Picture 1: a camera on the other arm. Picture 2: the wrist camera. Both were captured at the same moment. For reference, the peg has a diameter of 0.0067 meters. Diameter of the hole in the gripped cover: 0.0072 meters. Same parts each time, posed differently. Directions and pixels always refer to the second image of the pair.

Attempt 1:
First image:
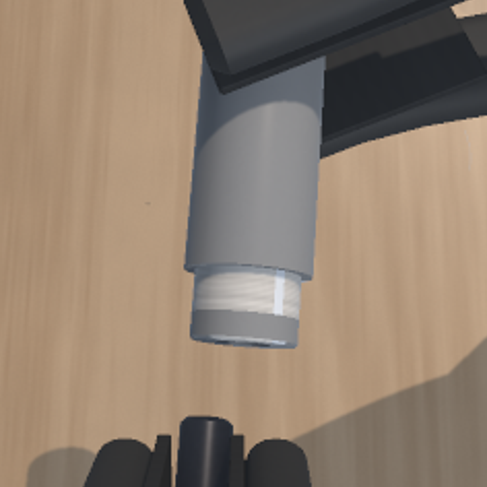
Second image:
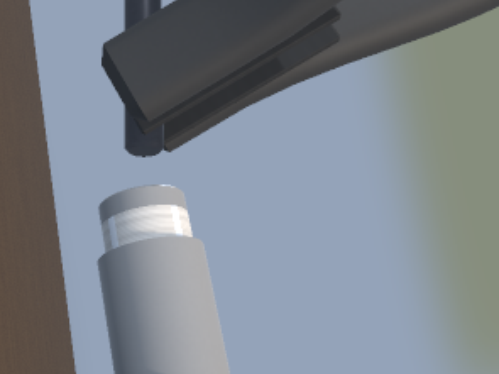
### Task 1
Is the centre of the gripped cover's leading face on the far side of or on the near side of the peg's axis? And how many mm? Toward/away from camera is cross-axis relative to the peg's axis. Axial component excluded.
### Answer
near side, 3.9 mm

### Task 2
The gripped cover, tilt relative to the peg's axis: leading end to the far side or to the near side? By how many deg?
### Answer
far side, 3°

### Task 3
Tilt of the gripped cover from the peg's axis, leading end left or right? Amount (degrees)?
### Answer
left, 9°
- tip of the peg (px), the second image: (144,151)
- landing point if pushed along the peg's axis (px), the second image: (140,143)

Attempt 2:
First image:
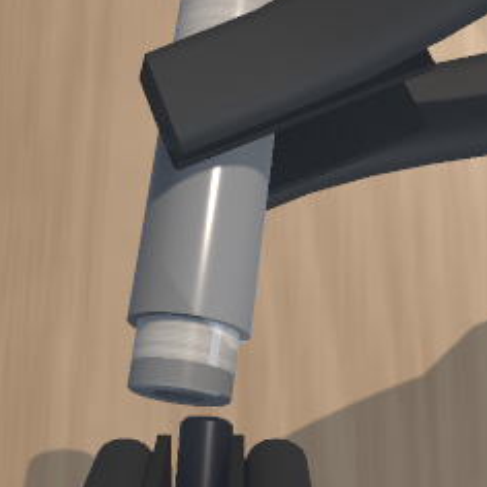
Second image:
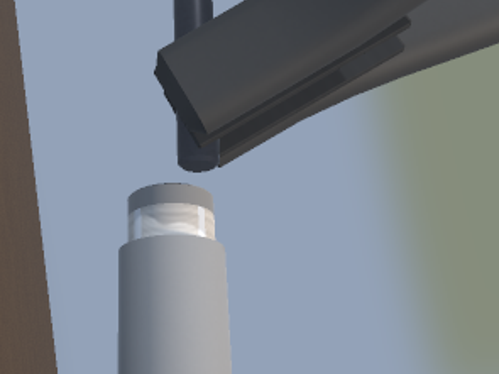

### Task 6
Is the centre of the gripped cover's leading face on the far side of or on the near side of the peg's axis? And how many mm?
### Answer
far side, 4.9 mm

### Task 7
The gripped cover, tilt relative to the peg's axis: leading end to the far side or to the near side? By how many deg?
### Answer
far side, 3°

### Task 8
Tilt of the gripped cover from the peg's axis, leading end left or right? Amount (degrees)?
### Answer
0°
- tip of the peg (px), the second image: (198,166)
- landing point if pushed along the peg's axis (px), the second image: (169,177)

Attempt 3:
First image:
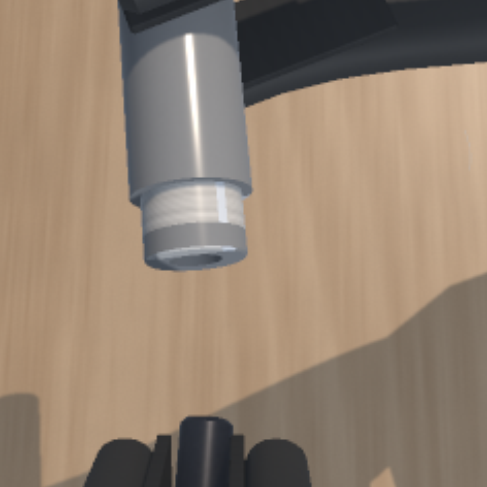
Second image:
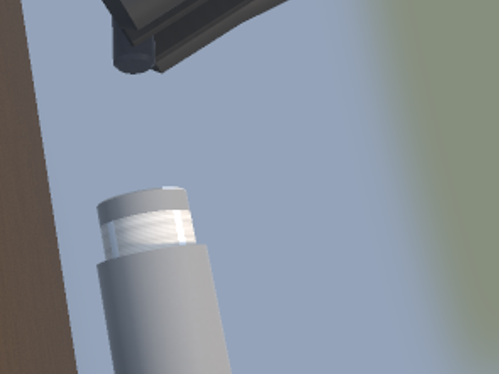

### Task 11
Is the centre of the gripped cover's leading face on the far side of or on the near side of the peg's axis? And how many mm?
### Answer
far side, 3.1 mm

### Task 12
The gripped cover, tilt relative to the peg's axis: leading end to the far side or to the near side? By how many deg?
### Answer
near side, 7°

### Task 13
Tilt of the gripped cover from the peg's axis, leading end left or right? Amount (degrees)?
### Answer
left, 8°
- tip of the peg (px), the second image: (134,66)
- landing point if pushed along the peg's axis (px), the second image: (136,75)

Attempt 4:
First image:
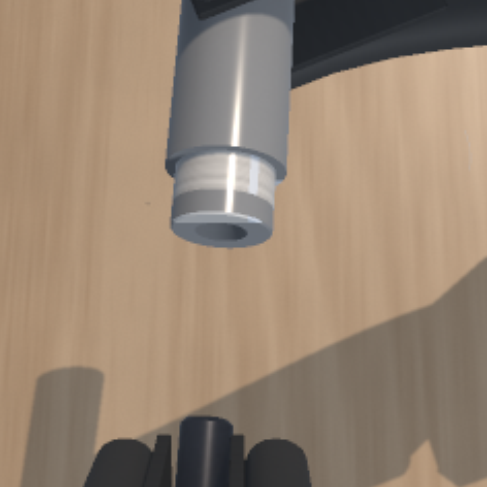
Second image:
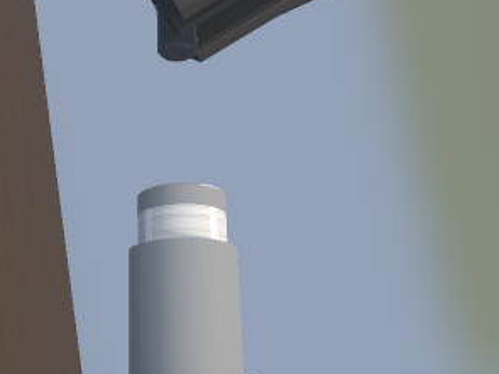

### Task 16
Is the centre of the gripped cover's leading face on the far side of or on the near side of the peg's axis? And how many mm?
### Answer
0.0 mm

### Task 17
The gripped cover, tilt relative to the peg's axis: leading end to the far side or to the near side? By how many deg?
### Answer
0°

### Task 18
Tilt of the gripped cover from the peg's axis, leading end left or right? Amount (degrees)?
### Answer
0°
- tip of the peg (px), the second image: (177,54)
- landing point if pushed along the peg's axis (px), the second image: (177,54)

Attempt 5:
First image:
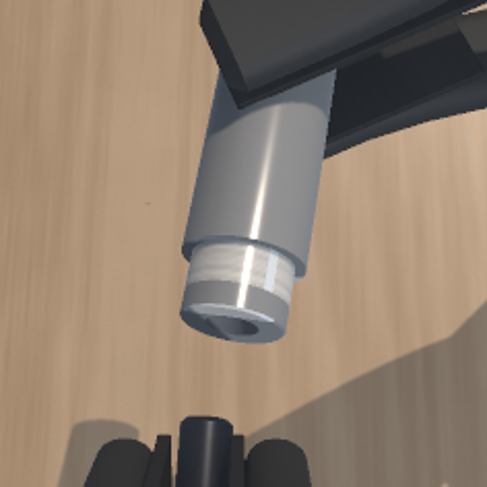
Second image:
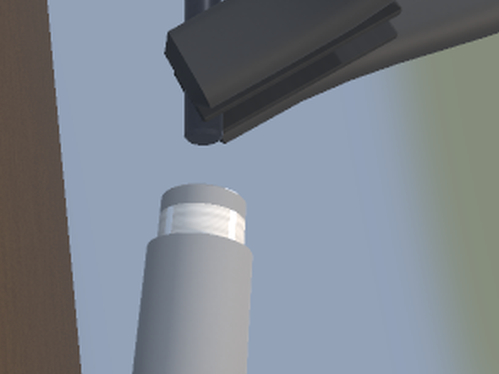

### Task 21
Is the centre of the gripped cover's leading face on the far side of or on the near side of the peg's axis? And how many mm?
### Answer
near side, 2.3 mm

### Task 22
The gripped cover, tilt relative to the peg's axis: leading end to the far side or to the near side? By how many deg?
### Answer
far side, 5°

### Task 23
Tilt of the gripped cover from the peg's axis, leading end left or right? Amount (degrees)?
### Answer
right, 5°
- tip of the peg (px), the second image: (203,139)
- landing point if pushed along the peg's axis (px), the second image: (203,134)

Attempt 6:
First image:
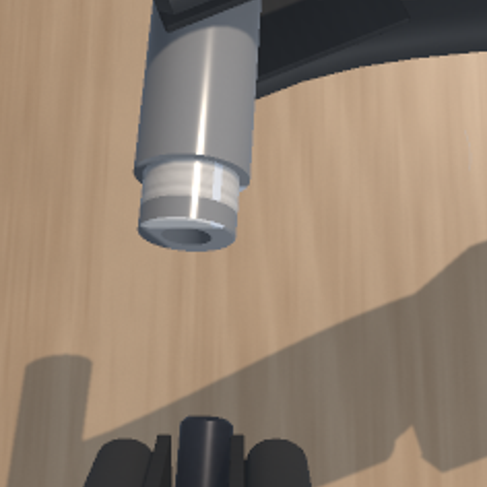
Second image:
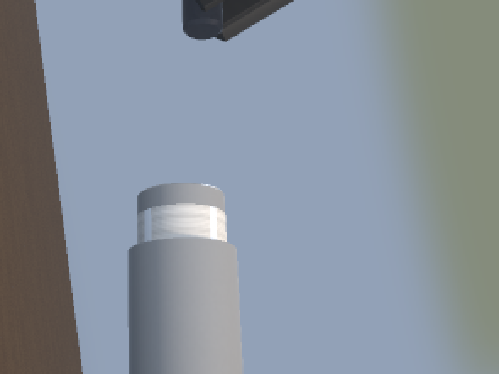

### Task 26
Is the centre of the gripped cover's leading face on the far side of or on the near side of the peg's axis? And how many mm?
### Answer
far side, 5.8 mm

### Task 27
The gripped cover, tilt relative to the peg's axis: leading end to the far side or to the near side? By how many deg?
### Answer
0°

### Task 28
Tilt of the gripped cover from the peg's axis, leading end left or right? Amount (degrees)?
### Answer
0°
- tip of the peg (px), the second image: (203,31)
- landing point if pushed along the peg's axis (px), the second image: (176,49)
